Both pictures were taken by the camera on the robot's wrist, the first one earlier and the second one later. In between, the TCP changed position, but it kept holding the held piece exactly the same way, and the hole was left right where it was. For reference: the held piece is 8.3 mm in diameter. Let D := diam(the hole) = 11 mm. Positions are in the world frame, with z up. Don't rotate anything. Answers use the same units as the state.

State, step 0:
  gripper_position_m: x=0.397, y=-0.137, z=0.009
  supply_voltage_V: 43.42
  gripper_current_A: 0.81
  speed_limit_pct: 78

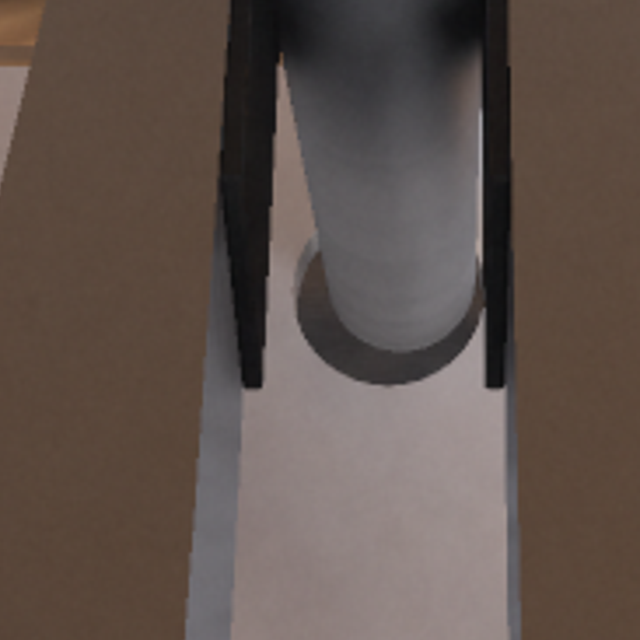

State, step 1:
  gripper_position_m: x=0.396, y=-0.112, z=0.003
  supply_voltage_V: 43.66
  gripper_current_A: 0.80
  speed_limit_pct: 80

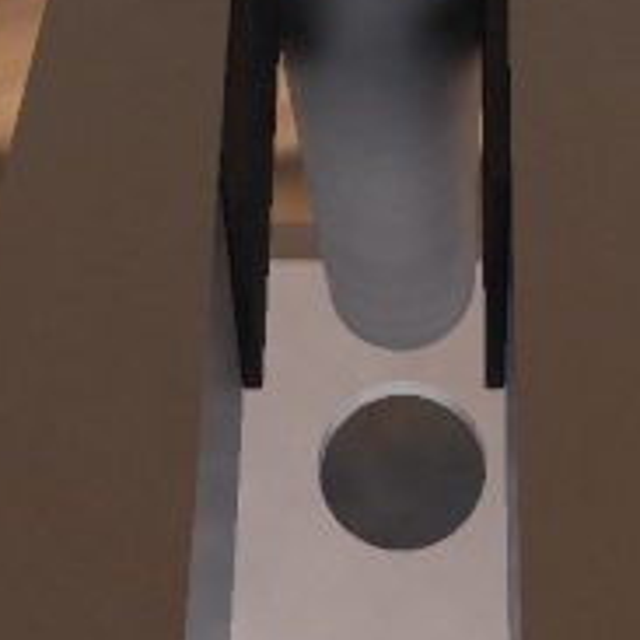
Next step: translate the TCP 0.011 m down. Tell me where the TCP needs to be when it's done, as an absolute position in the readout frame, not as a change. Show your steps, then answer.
Now at x=0.396, y=-0.112, z=0.003
Move by x=0.000, y=0.000, z=-0.011
x: 0.396 + 0.000 = 0.396
y: -0.112 + 0.000 = -0.112
z: 0.003 - 0.011 = -0.008
Answer: x=0.396, y=-0.112, z=-0.008
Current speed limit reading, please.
80%
